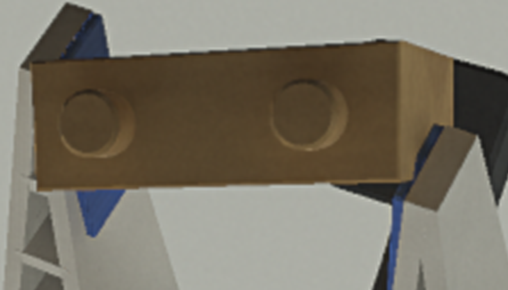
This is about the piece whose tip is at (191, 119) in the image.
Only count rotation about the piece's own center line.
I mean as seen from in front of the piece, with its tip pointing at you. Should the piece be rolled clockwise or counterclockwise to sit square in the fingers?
Clockwise
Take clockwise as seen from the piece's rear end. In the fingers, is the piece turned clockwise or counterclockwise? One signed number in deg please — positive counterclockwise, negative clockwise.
-20
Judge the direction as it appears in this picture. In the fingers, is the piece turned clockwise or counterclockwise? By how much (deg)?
Counterclockwise, 20°
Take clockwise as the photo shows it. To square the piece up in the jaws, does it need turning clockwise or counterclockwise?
Clockwise
